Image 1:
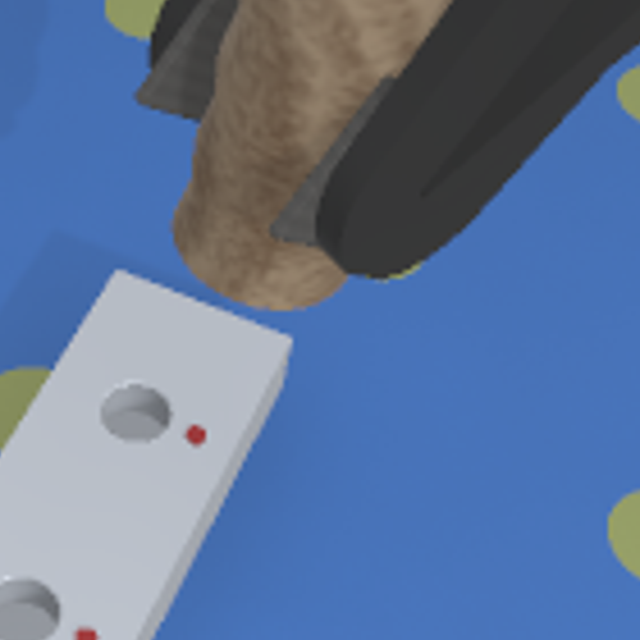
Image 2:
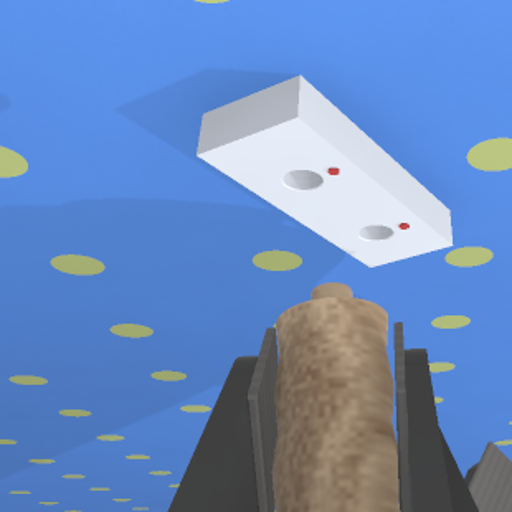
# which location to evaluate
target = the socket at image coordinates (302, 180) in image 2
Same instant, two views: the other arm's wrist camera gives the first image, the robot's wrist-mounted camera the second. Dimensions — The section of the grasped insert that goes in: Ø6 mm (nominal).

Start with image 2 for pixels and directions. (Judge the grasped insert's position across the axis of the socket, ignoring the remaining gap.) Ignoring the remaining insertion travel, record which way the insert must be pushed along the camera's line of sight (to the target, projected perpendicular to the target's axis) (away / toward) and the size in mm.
Away, 7.0 mm
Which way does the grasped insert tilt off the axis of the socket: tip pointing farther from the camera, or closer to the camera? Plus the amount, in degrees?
5.8° farther
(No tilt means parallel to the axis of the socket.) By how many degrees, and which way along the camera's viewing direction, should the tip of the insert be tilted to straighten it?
5.8° toward the camera
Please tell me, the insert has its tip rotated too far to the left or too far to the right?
Too far to the left.
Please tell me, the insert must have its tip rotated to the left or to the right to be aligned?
To the right.
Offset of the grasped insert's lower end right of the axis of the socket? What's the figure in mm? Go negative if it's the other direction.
5.2
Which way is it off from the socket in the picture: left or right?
Right
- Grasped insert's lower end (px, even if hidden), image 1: (250,274)
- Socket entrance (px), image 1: (135,411)
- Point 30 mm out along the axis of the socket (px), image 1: (157,204)
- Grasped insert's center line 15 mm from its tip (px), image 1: (291,154)
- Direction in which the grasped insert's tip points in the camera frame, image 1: [-0.15, 0.64, 0.75]
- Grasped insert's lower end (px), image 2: (331,291)
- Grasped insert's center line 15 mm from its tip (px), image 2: (334,396)
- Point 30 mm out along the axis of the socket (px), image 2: (293,358)
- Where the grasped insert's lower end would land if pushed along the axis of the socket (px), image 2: (334,159)
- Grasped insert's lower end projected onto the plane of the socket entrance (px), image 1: (224,423)
